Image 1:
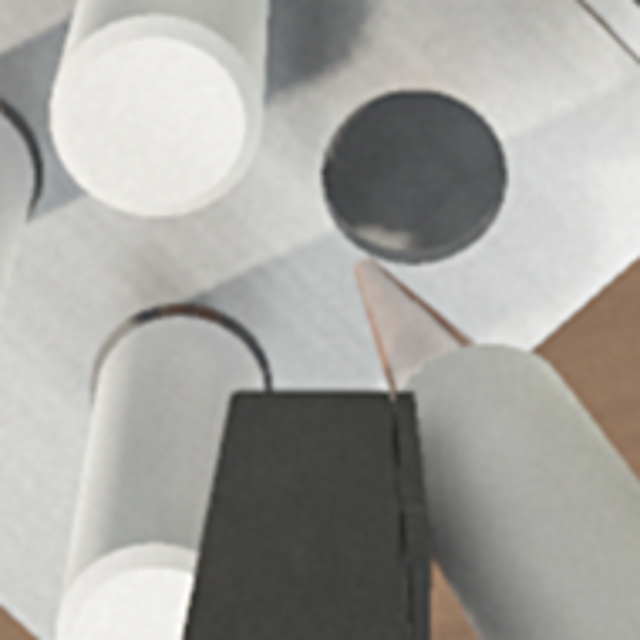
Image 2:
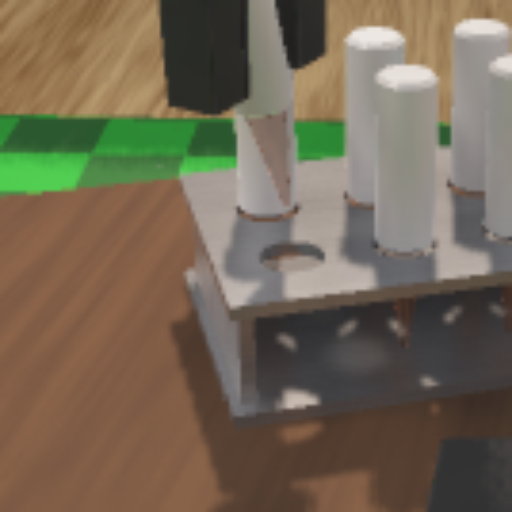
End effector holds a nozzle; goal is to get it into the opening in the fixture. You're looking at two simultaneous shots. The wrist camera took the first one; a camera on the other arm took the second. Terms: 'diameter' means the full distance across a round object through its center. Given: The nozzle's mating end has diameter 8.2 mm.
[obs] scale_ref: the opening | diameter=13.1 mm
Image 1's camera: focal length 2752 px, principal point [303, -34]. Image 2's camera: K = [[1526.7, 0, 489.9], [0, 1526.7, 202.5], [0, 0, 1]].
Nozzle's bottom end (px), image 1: [365, 268]
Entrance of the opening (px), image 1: [414, 177]
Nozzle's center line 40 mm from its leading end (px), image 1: [566, 568]
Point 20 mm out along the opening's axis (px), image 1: [426, 288]
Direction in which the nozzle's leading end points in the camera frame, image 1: [-0.25, -0.30, 0.92]
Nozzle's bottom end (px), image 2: [286, 204]
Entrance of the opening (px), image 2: [291, 256]
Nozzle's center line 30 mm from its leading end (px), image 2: [256, 73]
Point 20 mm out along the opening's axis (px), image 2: [289, 162]
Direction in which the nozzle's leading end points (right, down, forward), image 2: [0.10, 0.79, 0.60]
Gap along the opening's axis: 9 mm
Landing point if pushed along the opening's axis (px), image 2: [287, 246]
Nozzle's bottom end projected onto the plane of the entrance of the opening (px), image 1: [362, 219]
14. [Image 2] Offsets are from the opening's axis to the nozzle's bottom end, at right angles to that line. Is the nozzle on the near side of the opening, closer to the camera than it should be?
No
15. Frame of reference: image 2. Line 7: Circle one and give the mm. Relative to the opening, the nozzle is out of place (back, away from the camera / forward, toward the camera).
Back, away from the camera, 5 mm
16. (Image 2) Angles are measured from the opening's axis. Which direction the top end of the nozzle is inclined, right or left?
It is inclined to the left.
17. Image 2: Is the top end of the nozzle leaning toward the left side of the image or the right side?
Left side
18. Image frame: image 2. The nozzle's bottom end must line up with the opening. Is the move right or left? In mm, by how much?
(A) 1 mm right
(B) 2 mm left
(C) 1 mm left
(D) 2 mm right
A
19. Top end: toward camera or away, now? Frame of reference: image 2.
toward
